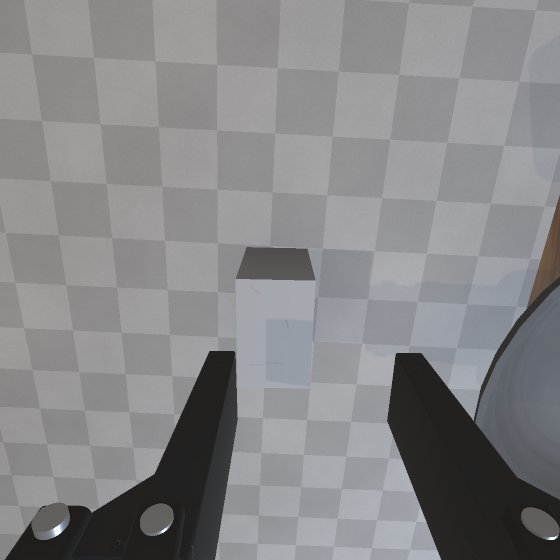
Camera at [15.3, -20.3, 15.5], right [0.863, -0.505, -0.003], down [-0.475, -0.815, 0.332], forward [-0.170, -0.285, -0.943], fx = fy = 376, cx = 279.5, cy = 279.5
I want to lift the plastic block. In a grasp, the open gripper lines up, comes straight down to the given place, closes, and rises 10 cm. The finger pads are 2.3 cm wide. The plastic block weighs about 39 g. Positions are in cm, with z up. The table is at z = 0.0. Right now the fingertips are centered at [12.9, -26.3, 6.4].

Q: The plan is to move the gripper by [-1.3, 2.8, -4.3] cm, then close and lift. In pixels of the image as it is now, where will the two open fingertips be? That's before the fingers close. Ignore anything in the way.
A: [180, 279] and [296, 280]

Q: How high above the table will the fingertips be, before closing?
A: 2.1 cm

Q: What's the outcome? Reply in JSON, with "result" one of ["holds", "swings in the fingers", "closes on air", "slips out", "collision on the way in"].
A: {"result": "collision on the way in"}

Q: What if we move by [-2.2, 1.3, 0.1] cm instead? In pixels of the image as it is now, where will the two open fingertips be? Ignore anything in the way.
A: [145, 389] and [300, 390]

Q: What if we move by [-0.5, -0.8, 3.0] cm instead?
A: [223, 506] and [425, 508]
